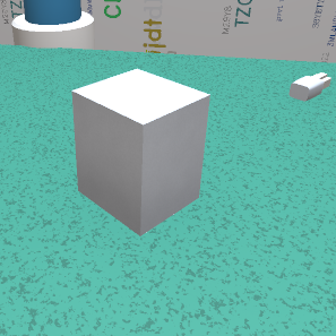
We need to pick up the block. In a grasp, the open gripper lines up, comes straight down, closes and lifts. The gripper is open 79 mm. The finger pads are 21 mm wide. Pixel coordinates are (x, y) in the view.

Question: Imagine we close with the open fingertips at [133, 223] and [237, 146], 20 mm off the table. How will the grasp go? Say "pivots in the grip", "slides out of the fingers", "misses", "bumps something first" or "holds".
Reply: holds
